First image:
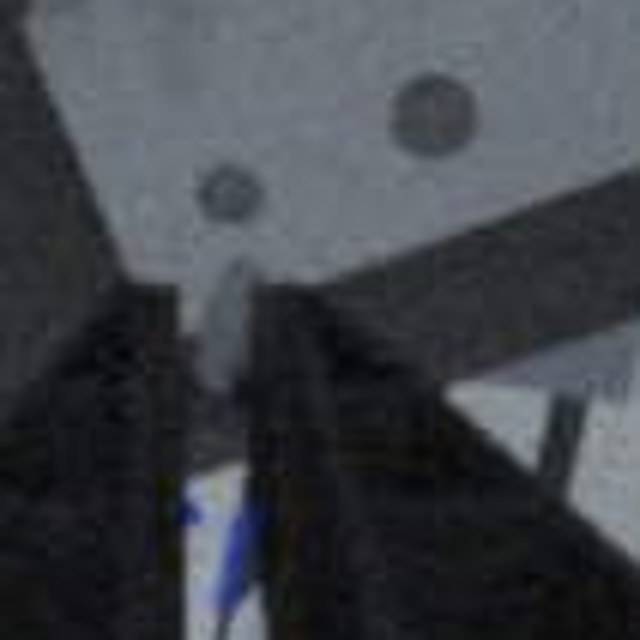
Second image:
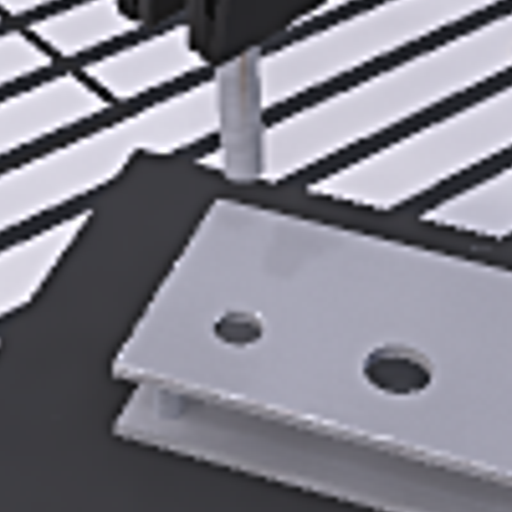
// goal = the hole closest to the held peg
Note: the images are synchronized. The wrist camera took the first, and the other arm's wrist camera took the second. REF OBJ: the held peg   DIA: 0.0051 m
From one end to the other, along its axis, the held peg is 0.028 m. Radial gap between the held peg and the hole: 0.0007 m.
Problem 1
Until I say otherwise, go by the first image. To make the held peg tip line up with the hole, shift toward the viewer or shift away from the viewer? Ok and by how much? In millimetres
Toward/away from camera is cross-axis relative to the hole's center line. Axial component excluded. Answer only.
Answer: Away, 1 mm
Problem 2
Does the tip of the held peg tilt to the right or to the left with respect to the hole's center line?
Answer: Right
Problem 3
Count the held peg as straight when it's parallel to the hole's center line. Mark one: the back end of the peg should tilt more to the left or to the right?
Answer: right
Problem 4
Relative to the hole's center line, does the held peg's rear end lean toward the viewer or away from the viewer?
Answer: Toward
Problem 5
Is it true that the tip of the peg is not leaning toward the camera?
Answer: Yes
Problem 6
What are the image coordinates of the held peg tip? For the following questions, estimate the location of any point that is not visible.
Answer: (242, 280)
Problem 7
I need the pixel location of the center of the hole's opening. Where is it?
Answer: (230, 195)
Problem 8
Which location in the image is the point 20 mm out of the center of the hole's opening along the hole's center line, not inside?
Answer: (240, 269)
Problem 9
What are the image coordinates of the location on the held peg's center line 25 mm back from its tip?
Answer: (214, 395)
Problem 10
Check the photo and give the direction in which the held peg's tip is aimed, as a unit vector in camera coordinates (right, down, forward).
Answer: [0.14, -0.21, 0.97]
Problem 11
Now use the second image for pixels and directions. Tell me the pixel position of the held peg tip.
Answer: (244, 173)
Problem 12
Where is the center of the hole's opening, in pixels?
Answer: (239, 326)
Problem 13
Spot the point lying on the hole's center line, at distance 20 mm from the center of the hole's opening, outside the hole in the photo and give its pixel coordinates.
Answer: (241, 204)
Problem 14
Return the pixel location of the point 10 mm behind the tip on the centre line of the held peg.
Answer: (239, 97)
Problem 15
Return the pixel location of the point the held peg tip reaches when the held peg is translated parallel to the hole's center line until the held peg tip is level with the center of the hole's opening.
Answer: (241, 324)
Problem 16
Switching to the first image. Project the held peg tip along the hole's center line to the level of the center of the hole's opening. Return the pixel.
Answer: (229, 189)
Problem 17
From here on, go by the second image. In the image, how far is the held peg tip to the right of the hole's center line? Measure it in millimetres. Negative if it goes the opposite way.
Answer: 0
